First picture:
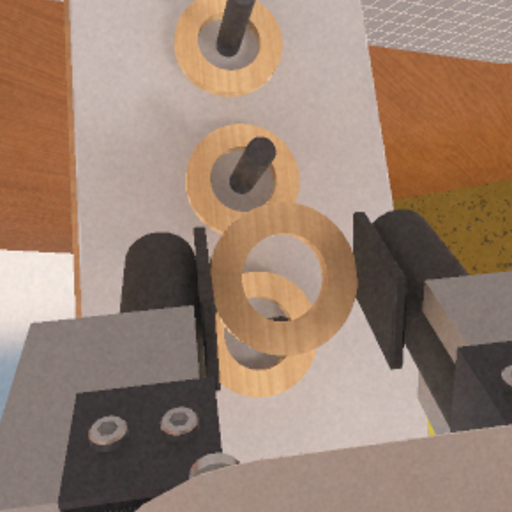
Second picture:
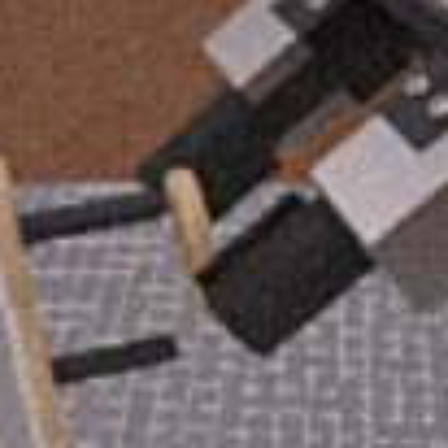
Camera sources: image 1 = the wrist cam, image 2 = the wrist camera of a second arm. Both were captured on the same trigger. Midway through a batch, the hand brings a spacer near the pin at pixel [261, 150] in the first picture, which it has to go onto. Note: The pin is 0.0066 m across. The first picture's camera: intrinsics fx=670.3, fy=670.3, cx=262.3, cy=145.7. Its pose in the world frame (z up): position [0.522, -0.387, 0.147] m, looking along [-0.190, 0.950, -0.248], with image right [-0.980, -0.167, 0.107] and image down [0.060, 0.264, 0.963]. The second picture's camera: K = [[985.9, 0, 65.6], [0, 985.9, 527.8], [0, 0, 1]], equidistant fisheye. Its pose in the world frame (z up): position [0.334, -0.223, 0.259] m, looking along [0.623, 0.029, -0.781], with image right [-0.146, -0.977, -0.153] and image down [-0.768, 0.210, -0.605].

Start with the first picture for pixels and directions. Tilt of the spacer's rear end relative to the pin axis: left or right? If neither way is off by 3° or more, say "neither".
neither

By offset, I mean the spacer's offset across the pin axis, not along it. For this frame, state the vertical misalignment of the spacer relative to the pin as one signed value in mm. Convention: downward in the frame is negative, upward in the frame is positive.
-27.4 mm

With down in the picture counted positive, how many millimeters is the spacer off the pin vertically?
27.4 mm
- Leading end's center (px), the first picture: [280, 277]
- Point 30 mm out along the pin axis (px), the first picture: [290, 105]
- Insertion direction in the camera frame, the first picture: [-0.17, 0.26, 0.95]
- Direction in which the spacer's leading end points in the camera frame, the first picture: [-0.19, 0.20, 0.96]
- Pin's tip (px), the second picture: [177, 346]
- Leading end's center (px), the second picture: [183, 244]
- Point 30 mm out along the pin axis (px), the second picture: [306, 321]
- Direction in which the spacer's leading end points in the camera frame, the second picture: [-0.97, 0.24, 0.09]
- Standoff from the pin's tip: 3.4 mm
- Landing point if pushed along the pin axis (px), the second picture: [166, 247]
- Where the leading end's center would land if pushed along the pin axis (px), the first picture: [277, 278]
